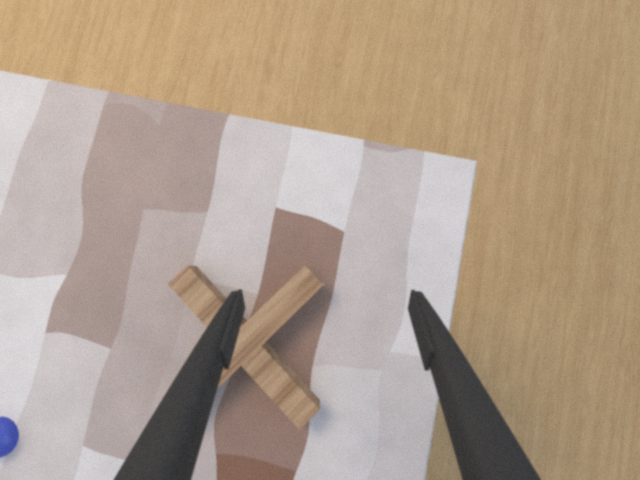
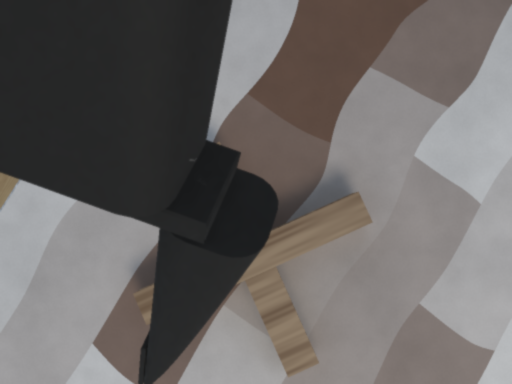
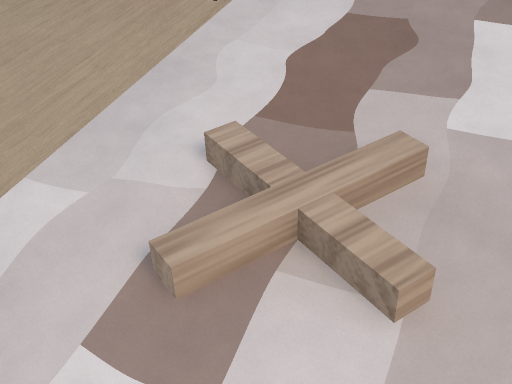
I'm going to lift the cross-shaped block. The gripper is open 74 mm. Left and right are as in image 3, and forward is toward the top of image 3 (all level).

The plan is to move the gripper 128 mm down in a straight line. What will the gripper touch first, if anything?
The cross-shaped block
